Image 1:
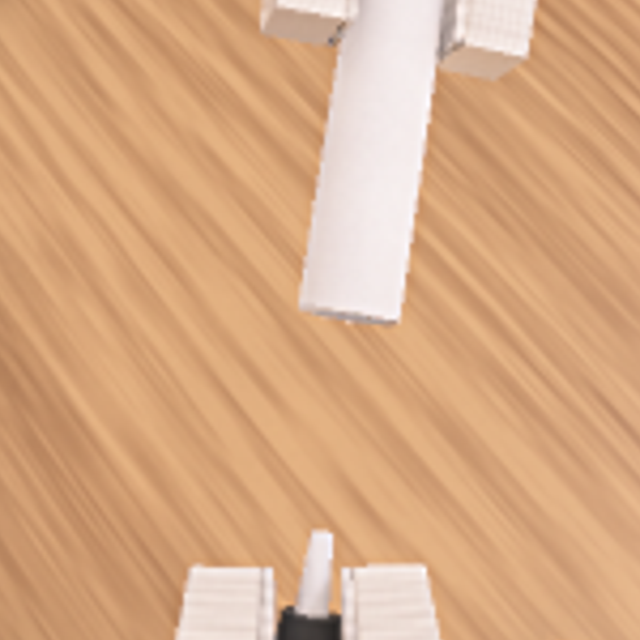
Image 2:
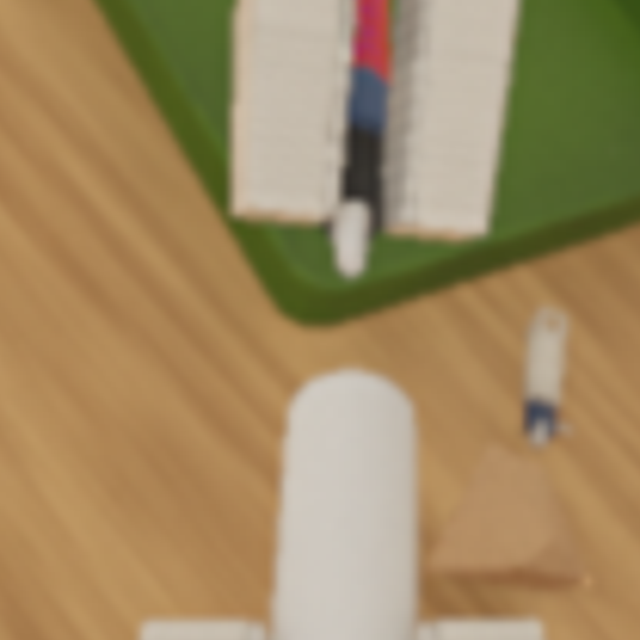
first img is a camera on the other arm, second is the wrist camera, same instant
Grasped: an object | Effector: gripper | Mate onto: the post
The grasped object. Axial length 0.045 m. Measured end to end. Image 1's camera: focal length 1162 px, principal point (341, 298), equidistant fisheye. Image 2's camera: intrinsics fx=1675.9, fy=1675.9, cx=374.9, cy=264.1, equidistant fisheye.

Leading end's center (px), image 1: (348, 317)
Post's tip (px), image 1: (322, 532)
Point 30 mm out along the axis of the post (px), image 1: (355, 289)
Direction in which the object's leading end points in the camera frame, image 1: [-0.15, 0.98, -0.10]
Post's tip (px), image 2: (351, 264)
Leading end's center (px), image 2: (351, 420)
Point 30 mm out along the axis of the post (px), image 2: (350, 431)
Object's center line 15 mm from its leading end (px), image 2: (348, 519)
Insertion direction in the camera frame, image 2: [-0.01, -0.55, 0.83]
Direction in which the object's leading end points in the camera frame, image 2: [0.01, -0.55, 0.83]
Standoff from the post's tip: 26.6 mm
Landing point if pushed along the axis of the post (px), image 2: (352, 274)
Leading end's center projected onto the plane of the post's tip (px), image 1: (319, 530)
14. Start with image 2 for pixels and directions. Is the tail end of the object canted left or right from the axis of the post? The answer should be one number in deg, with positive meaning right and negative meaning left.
-1
